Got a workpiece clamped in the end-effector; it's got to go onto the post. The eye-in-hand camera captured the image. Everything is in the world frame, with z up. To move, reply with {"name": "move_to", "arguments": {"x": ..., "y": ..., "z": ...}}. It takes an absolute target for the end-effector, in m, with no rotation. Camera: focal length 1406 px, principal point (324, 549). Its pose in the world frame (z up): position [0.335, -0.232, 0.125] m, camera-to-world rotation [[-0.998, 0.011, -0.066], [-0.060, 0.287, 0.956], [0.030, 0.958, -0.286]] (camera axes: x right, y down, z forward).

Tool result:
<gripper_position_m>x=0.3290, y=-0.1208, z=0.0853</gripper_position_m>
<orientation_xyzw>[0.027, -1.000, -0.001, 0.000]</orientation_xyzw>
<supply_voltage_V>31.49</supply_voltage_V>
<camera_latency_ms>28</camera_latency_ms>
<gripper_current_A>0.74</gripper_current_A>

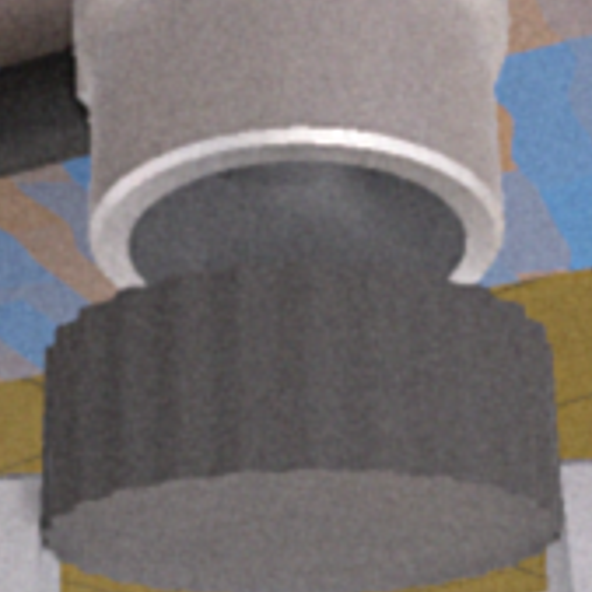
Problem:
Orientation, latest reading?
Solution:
[0.027, -1.000, -0.001, 0.000]

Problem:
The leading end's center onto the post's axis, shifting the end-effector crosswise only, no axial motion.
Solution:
{"name": "move_to", "arguments": {"x": 0.3288, "y": -0.1193, "z": 0.0853}}
